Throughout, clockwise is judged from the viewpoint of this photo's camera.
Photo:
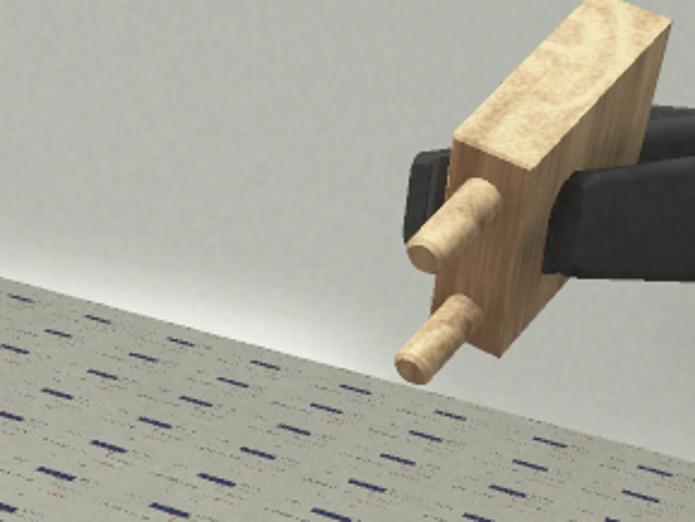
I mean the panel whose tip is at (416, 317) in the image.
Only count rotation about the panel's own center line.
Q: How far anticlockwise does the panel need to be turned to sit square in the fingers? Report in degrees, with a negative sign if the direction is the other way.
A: +20

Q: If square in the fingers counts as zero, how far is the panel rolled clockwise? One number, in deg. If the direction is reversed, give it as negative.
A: +20

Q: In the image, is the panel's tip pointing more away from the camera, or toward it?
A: toward
